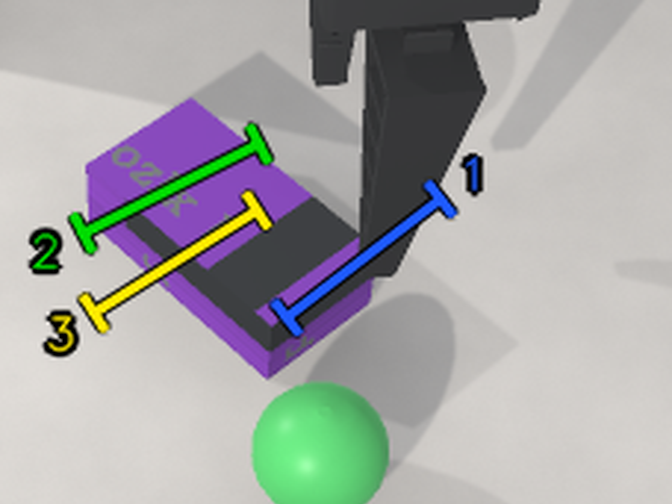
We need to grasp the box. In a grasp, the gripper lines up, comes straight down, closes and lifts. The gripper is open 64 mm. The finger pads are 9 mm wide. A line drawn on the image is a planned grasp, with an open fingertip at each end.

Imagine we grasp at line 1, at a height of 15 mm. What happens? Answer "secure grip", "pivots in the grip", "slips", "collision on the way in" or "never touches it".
collision on the way in
